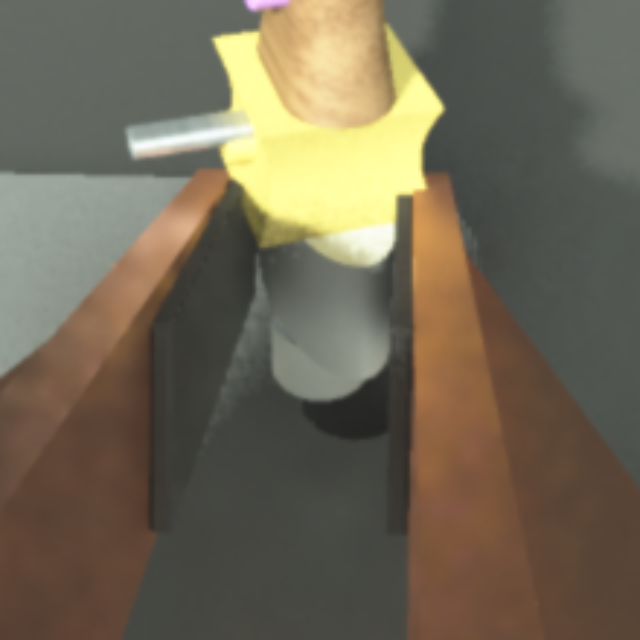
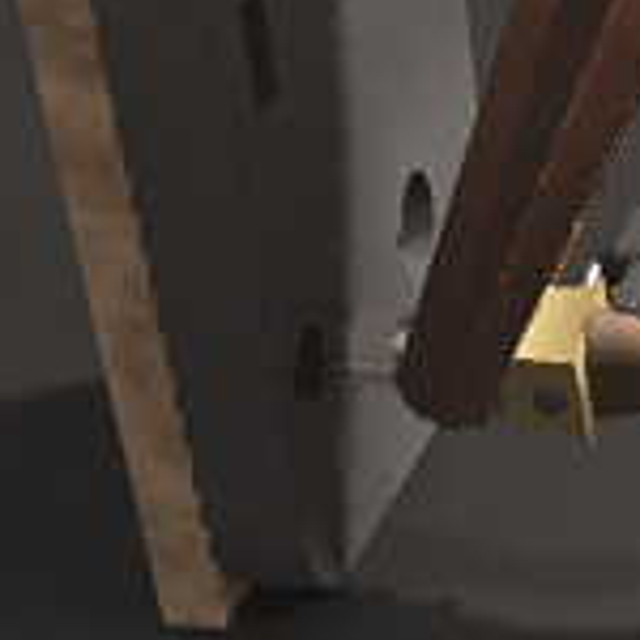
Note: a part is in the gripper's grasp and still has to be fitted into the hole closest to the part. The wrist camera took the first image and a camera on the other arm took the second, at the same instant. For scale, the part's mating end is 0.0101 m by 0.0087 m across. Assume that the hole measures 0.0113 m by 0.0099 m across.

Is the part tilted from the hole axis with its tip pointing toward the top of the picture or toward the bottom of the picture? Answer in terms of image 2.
Up
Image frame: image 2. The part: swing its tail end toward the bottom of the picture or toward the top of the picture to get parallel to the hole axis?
Up
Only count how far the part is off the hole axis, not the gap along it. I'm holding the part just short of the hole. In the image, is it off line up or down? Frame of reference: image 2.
up
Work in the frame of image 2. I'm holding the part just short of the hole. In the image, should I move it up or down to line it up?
down
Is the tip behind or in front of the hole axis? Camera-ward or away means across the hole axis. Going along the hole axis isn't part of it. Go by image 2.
Behind
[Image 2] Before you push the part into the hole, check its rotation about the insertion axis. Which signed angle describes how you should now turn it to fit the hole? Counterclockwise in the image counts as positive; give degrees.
-20°
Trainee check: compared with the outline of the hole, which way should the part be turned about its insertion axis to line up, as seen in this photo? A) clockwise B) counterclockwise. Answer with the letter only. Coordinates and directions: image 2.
A
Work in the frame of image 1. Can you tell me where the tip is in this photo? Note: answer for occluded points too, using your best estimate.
[321, 366]
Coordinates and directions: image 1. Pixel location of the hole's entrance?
[356, 395]
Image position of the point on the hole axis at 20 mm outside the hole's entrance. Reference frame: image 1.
[356, 229]
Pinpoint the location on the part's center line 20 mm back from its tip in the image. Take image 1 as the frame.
[323, 182]
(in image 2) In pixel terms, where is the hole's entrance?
[313, 365]
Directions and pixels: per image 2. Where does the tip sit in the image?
[361, 341]
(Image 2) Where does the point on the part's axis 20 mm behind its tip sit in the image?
[513, 355]
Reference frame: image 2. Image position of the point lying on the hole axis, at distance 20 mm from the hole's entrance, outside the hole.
[463, 370]
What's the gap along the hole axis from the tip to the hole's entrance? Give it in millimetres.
5.7 mm
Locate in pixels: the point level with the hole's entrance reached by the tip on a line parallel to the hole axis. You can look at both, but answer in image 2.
[318, 340]
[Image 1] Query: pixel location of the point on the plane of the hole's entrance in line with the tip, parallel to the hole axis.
[321, 411]
